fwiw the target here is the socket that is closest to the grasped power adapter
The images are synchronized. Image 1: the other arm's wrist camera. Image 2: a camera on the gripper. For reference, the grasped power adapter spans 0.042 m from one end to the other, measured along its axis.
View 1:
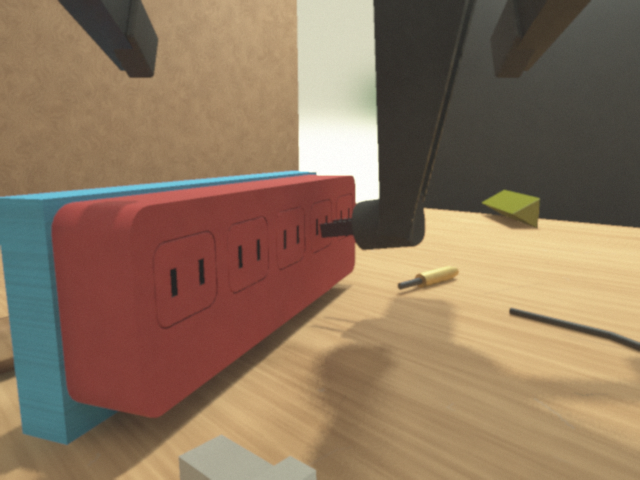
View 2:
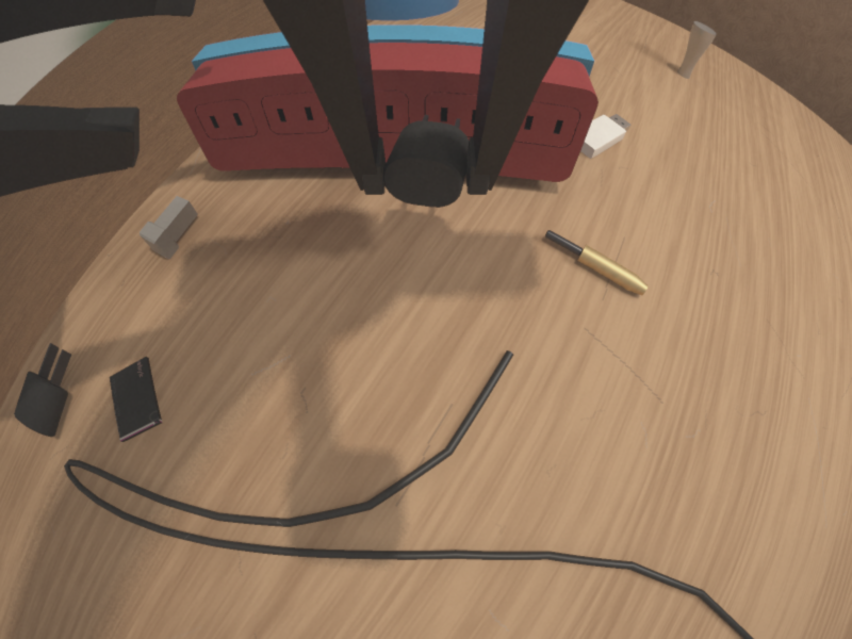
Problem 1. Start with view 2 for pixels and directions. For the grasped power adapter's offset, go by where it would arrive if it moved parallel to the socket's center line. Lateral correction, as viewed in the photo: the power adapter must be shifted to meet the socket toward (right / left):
Right
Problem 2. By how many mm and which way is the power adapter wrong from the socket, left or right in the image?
6.8 mm left
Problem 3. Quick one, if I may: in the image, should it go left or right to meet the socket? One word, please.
right
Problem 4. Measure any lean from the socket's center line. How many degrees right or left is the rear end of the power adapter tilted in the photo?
7° left.
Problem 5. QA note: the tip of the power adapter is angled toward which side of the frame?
Right
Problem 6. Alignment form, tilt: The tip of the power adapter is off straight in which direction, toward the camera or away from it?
The tip is off straight by 9° away from the camera.
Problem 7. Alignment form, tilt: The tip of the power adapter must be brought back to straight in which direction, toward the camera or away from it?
The tip must be brought back 9° toward the camera.
